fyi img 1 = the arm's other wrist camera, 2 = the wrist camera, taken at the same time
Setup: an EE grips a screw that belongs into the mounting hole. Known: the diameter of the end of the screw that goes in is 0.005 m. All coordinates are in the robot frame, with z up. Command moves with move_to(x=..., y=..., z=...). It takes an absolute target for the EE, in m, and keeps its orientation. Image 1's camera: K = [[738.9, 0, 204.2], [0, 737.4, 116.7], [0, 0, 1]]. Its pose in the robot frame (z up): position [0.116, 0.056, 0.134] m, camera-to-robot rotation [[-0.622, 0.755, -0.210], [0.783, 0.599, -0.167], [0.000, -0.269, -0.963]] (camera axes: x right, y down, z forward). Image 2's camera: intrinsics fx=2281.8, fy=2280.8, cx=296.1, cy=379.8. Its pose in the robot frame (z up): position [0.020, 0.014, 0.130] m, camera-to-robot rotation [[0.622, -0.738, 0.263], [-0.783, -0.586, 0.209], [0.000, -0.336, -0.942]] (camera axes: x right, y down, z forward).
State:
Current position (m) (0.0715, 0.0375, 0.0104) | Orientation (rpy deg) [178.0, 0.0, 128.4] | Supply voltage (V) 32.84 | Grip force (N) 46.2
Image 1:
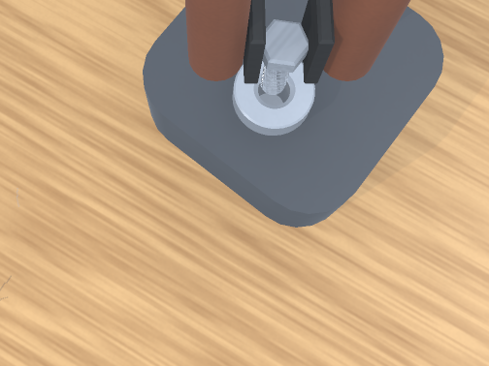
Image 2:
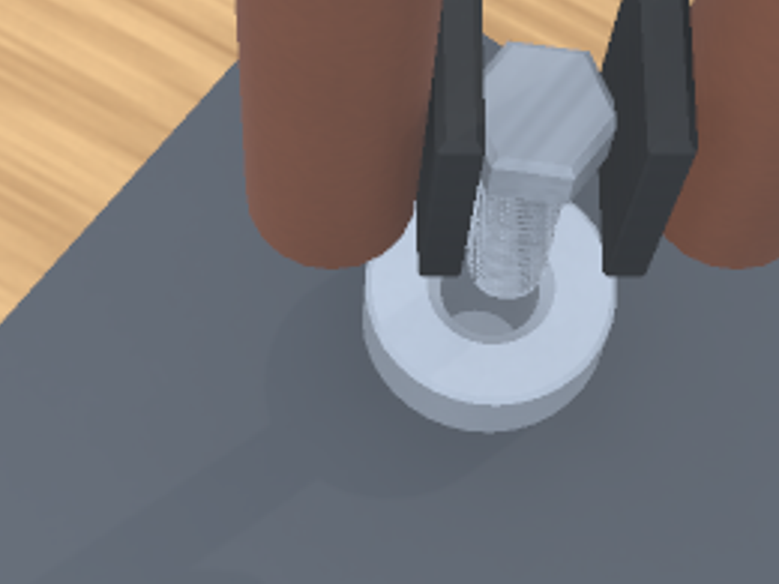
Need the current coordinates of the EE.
(0.0715, 0.0375, 0.0104)
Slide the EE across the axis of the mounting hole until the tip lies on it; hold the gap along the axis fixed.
move_to(x=0.0711, y=0.0380, z=0.0104)
